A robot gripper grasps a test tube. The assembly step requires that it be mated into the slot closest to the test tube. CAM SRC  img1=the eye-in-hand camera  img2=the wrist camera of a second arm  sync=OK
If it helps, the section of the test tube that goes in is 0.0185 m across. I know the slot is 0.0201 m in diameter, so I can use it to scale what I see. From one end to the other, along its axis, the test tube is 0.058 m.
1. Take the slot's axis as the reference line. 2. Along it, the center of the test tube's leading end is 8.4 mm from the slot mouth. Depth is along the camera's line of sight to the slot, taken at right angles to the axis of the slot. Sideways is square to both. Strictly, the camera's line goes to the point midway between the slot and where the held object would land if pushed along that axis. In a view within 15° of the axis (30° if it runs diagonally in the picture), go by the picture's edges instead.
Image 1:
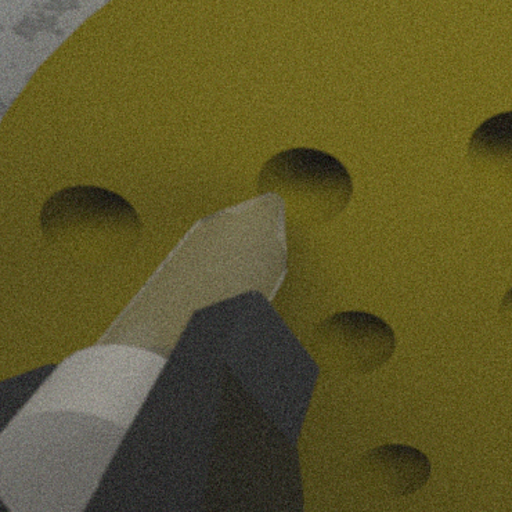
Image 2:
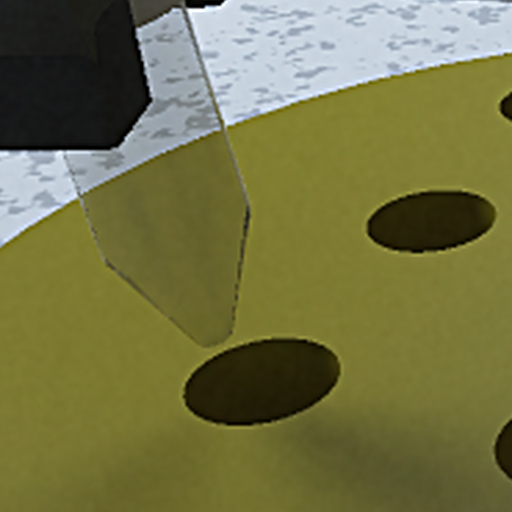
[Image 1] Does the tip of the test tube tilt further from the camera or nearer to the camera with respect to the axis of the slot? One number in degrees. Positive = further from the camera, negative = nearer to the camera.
+1
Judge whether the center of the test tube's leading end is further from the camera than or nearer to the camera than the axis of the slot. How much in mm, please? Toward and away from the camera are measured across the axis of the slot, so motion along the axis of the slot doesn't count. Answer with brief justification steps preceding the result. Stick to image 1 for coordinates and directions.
Image 1: tip at x=272, y=202, slot at x=305, y=187
Image 2: tip at x=214, y=336, slot at x=262, y=380
Let g be the gap along the axis, d the offset away from image 1's camera, and s the offset to the right in image 1
s ≈ -5.1 mm
In image 1 it looks 4.3 mm out along the axis: 0.62 g + 0.79 d + 0.02 s = 4.3
In image 2 it looks 6.7 mm out along the axis: 0.85 g - 0.5 d + 0.19 s = 6.7
Solving: g = 8.4 mm, d = -1.0 mm
So: 1.0 mm nearer
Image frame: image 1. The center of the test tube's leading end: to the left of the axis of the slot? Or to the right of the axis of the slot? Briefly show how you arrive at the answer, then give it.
Tip at x=272, y=202, slot at x=305, y=187
Gap along the axis ≈ 8.4 mm
Pushed straight in, it lands at x=282, y=177
Its miss has a component of 24.4 px to the left
Scale that way ≈ 4.81 px/mm
Offset = 24.4 / 4.81 = 5.1 mm
So: Left
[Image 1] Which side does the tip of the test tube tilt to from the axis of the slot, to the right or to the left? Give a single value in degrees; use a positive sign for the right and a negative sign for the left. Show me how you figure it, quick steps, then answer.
Tip at x=272, y=202
50 mm back along its center line: x=120, y=426
If it were straight, that would be at x=177, y=445
The difference has a component of 61.6 px to the left
At about 7.99 px/mm, that's 61.6 / 7.99 = 7.7 mm
Its tail end leans asin(7.7 / 50) = 9° that way, so its tip points to the right
So: +9
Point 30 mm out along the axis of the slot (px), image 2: x=233, y=175
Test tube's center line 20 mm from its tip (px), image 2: x=168, y=206
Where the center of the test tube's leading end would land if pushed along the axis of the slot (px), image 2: x=222, y=391
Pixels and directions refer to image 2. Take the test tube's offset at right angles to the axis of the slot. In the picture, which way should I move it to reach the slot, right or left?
right
